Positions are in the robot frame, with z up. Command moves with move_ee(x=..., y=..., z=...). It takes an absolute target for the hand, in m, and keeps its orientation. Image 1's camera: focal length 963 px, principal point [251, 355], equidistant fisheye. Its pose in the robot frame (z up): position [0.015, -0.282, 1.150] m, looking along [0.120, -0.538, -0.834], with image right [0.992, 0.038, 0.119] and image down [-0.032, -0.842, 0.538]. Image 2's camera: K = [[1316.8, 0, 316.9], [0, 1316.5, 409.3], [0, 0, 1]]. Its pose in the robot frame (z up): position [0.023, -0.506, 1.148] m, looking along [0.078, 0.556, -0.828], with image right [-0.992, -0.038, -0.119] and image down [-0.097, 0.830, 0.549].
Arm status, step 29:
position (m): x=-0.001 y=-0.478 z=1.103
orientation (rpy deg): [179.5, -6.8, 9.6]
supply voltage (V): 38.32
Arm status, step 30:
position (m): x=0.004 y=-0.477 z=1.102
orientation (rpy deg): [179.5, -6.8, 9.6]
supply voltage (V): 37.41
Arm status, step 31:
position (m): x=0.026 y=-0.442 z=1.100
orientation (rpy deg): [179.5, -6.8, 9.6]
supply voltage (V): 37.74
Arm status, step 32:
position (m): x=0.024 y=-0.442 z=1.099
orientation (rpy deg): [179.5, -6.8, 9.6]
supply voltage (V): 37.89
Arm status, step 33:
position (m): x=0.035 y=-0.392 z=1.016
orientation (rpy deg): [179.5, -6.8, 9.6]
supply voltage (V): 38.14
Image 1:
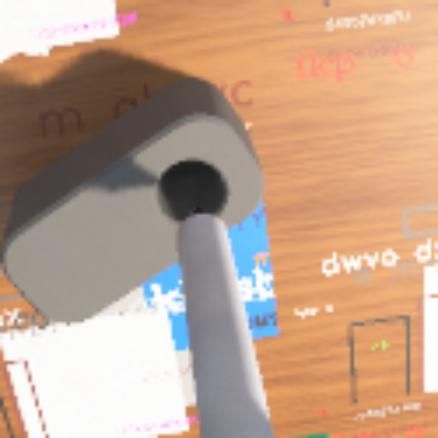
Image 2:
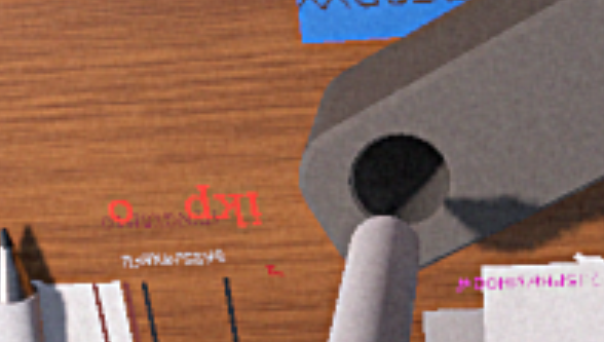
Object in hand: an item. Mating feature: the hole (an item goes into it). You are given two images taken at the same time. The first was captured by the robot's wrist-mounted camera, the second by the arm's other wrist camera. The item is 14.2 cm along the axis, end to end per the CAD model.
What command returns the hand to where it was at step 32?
move_ee(x=0.024, y=-0.442, z=1.099)

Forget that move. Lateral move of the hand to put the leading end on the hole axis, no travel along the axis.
move_ee(x=0.034, y=-0.392, z=1.016)

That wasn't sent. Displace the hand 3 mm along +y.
move_ee(x=0.035, y=-0.389, z=1.016)
